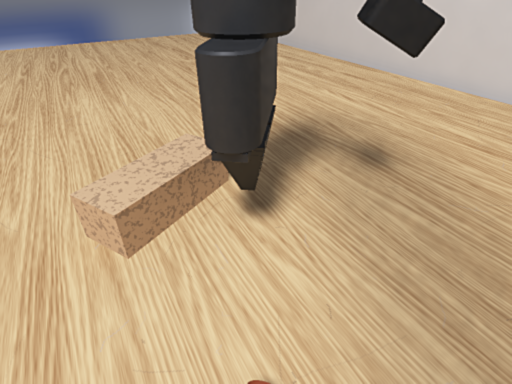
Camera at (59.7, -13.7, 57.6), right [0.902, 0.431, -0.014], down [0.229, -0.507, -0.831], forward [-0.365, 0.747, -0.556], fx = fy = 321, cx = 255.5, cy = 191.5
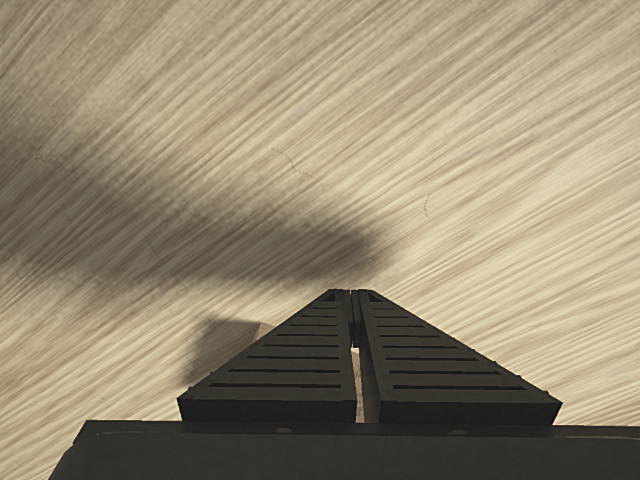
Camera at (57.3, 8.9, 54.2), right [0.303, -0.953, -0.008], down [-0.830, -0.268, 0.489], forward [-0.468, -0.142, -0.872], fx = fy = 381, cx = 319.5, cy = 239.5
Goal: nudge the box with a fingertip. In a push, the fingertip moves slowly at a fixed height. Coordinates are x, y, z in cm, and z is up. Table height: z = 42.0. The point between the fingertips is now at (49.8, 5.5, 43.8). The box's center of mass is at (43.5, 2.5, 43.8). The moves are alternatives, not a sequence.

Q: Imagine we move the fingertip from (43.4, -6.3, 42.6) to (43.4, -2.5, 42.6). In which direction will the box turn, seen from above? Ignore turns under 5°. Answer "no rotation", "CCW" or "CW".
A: no rotation

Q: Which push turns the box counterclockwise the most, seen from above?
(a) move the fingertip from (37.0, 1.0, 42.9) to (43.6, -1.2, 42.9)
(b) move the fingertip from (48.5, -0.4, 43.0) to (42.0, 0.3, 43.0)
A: (a)
